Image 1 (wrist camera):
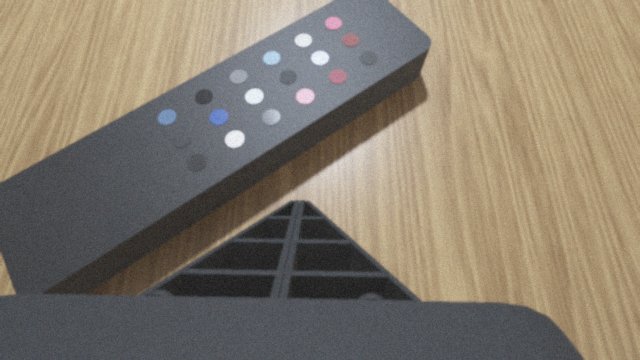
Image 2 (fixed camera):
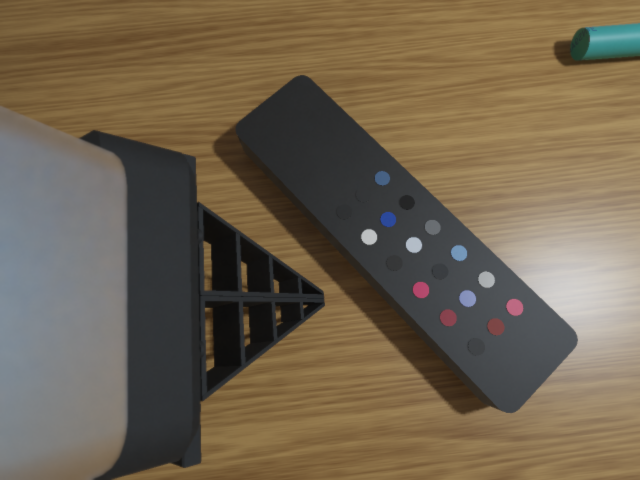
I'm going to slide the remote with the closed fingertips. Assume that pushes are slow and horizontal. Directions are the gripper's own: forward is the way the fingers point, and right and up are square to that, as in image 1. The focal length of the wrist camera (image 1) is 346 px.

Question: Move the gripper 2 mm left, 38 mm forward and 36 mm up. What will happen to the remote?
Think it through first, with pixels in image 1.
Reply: The push goes from (300, 213) to (301, 94).
In image 1, it goes mostly up.
The center of mass is at (234, 125).
The push's line passes right of the center of mass.
Pushing up, right of the center of mass, turns it counterclockwise.
Answer: It slides, and turns counterclockwise by about 15° (seen from above).
